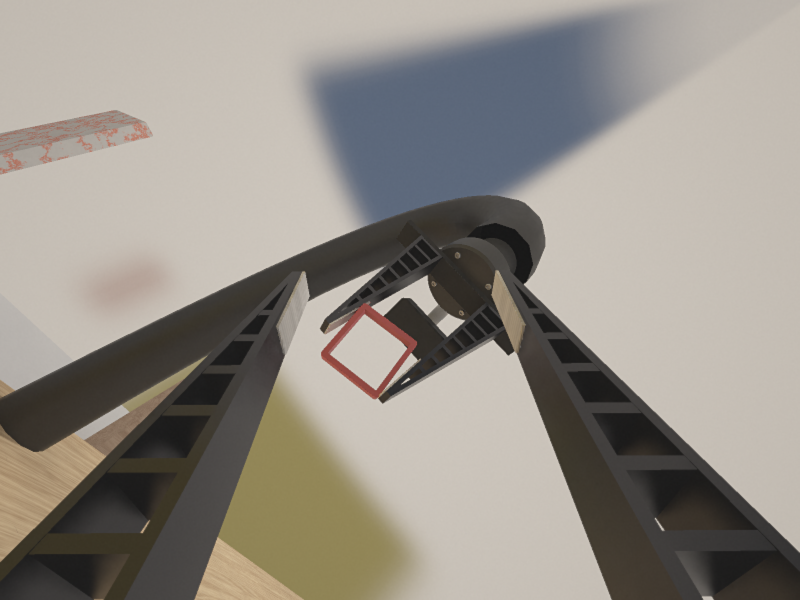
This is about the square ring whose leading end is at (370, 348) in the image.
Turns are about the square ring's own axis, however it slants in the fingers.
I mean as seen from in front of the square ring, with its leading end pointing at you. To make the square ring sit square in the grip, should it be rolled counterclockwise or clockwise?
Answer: clockwise

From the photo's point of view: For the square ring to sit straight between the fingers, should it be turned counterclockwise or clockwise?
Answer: clockwise

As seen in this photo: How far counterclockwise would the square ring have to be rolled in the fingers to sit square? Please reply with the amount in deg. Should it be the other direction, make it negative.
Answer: -12
